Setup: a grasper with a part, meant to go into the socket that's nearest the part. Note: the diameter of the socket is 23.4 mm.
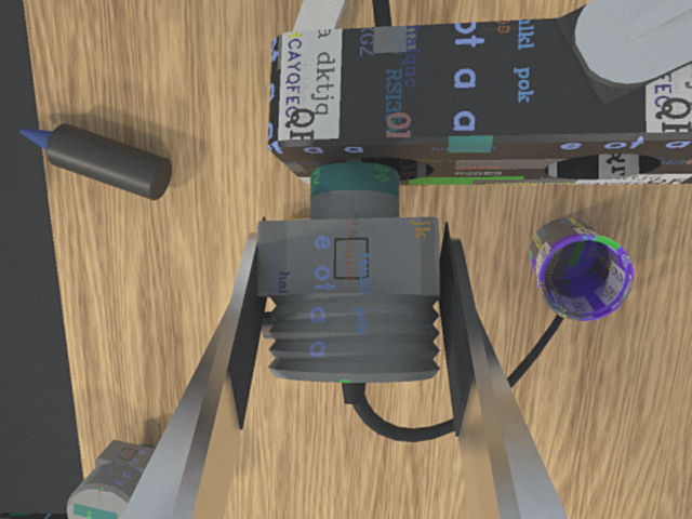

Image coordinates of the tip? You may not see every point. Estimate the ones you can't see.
[354, 174]
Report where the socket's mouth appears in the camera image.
[382, 170]
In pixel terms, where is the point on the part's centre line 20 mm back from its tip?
[354, 260]
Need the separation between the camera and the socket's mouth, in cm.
13.8 cm
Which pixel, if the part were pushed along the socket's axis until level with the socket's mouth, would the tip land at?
[355, 169]
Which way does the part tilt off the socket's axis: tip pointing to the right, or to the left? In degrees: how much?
1° left
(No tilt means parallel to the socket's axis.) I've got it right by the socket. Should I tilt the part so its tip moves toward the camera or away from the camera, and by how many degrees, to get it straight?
Tip toward the camera, 2°
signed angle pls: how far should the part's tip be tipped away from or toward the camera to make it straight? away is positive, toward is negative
-2°
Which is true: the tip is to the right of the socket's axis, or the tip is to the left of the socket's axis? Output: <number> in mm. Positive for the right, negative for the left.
-6
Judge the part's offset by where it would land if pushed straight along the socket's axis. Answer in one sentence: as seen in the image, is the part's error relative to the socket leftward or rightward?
Its error is leftward.
